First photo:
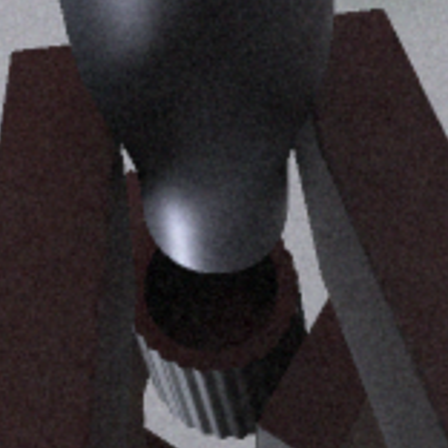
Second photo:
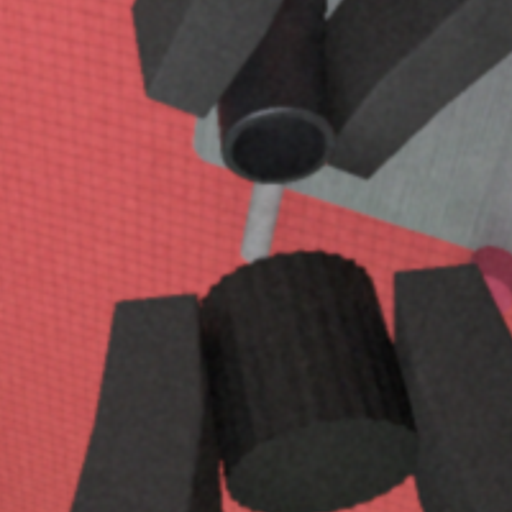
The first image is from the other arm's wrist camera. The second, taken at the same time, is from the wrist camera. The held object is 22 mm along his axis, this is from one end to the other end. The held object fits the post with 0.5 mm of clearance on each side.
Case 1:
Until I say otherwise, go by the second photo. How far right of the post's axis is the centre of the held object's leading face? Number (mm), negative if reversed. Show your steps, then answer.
Leading end at [285, 305], post at [278, 149]
Gap along the axis ≈ 25.0 mm
Pushed straight on, it lands at [265, 151]
Its miss has a component of 14.0 px left
Scale that way ≈ 7.29 px/mm
Offset = 14.0 / 7.29 = 1.9 mm
=> -1.9
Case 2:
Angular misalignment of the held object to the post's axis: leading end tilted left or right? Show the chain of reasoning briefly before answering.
Leading end at [285, 305]
20 mm back along its center line: [322, 456]
If it were straight, that would be at [305, 459]
The difference has a component of 16.4 px right
At about 9.07 px/mm, that's 16.4 / 9.07 = 1.8 mm
Its rear end leans asin(1.8 / 20) = 5° that way, so its leading end points left
=> Left
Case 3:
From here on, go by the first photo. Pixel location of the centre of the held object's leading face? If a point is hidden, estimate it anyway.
[210, 284]
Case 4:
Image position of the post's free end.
[215, 204]
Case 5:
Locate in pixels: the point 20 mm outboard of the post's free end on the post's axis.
[221, 277]
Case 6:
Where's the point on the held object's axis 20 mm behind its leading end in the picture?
[227, 350]
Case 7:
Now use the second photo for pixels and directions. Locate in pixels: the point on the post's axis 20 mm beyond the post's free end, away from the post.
[296, 269]
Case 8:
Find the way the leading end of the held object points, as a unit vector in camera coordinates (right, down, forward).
[-0.14, -0.70, 0.70]
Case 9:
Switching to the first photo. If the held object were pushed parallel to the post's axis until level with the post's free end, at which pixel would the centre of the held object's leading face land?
[200, 196]
